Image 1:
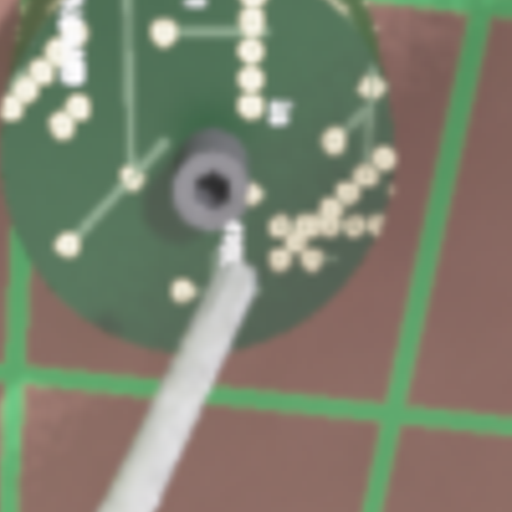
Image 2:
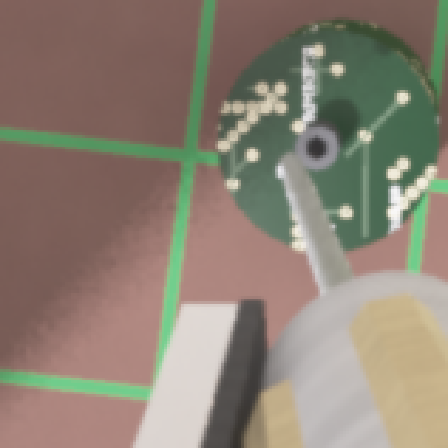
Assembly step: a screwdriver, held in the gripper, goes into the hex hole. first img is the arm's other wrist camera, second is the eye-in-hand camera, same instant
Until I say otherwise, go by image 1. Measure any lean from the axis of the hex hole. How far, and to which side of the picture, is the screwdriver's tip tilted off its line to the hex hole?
14° to the right
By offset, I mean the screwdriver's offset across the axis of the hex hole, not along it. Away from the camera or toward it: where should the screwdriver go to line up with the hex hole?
Toward it
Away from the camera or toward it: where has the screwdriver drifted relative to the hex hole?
Away from it
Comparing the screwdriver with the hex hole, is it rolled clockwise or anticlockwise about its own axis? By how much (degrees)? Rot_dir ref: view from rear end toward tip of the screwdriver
Hard to tell from this view: probably between 25° clockwise and 6° anticlockwise. A closer look or another angle would help.
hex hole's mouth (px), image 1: (211, 191)
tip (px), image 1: (236, 277)
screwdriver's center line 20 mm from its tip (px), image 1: (180, 397)
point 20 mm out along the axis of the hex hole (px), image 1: (214, 298)
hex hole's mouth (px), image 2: (316, 147)
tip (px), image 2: (290, 163)
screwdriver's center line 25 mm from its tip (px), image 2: (309, 212)
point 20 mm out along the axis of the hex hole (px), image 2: (298, 180)
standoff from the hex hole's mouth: 14.4 mm
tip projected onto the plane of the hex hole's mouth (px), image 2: (304, 141)
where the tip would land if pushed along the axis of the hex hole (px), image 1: (233, 203)
